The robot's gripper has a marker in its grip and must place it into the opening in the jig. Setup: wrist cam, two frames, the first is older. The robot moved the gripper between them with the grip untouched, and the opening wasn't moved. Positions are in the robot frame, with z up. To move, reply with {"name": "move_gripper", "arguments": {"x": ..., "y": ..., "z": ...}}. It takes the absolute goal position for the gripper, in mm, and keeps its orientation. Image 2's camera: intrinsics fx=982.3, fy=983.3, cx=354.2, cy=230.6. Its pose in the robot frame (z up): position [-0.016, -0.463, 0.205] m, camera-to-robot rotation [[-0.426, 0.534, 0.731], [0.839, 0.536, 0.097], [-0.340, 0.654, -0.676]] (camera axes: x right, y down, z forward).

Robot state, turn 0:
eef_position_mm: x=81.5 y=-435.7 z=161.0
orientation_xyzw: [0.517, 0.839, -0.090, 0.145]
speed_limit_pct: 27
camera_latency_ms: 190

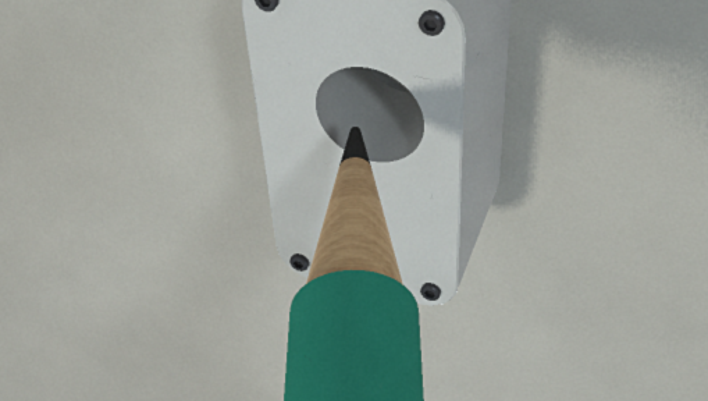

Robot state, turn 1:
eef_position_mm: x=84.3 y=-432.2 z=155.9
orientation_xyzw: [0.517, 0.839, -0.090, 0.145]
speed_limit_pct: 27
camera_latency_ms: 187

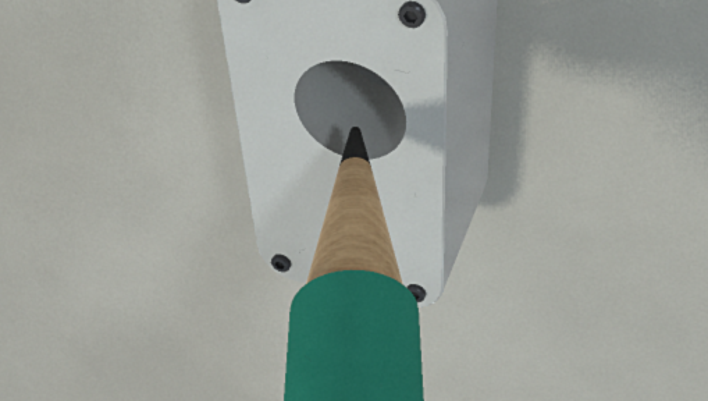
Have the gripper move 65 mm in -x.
{"name": "move_gripper", "arguments": {"x": 19.3, "y": -432.2, "z": 155.9}}
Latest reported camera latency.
187 ms
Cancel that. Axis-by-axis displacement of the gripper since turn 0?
x=2.8 y=3.5 z=-5.1
